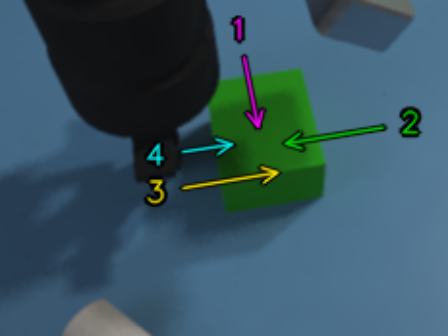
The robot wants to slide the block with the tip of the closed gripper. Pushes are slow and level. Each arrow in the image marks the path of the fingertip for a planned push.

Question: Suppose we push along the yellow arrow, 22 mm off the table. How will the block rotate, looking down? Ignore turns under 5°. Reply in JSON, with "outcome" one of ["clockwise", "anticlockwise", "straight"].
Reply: {"outcome": "anticlockwise"}
